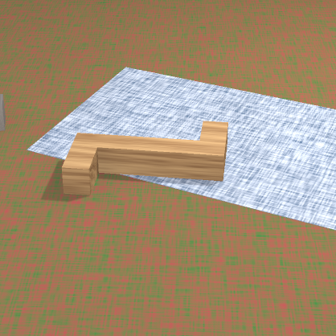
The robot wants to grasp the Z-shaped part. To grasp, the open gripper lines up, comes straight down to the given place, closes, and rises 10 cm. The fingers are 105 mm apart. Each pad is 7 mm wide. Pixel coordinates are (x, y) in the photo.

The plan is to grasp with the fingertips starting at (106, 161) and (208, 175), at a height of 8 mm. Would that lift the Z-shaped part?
No
